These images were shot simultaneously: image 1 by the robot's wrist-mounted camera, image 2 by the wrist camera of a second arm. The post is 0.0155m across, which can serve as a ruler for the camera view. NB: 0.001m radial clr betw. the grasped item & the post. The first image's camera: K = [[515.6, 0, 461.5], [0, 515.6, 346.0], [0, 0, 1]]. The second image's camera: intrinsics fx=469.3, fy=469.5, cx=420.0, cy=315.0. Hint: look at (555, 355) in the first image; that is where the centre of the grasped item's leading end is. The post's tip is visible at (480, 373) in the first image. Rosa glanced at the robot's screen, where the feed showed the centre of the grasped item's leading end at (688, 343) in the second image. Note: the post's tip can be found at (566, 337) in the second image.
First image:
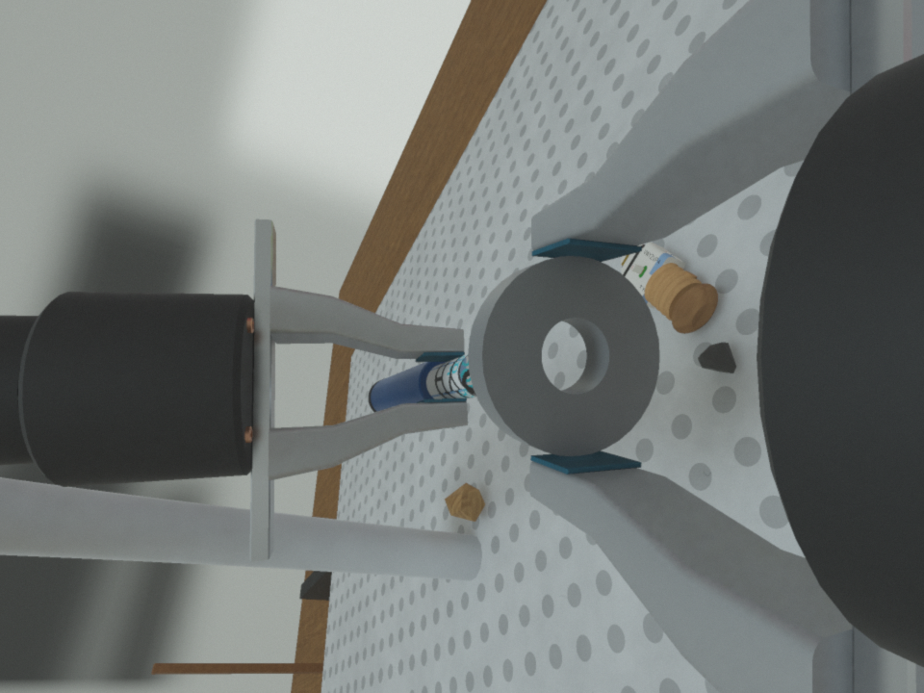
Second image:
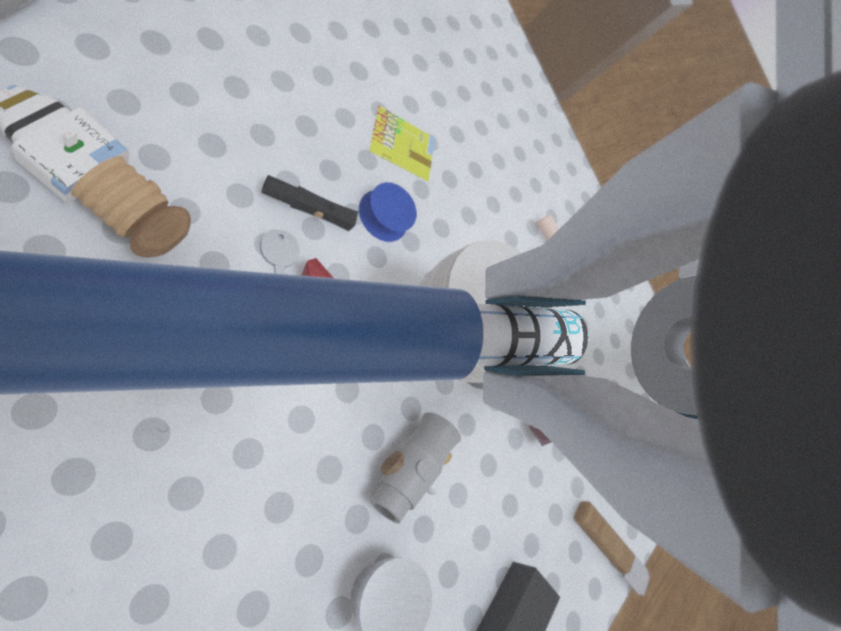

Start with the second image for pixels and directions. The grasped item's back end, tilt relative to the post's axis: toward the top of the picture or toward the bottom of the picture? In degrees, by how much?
8.2 degrees down

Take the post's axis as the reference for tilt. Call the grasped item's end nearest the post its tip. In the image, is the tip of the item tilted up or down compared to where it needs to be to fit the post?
up

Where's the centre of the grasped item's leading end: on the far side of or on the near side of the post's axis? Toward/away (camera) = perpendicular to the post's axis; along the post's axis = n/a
Near side

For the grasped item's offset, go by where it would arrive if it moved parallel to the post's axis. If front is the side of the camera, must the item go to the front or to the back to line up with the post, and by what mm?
To the back, 3.3 mm.

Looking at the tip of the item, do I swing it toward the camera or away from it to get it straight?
Toward

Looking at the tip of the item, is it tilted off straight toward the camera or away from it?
Away
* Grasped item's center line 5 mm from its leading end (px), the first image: (565, 355)
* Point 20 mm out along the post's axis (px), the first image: (507, 366)
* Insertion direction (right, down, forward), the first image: [-0.37, 0.15, 0.92]
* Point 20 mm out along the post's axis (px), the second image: (613, 338)
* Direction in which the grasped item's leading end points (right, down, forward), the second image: [-0.89, -0.18, -0.42]
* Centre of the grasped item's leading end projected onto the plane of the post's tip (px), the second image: (575, 341)
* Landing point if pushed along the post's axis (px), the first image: (472, 376)

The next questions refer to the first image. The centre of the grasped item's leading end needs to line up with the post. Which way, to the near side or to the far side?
Far side

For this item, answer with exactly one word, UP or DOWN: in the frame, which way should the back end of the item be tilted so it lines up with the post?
UP
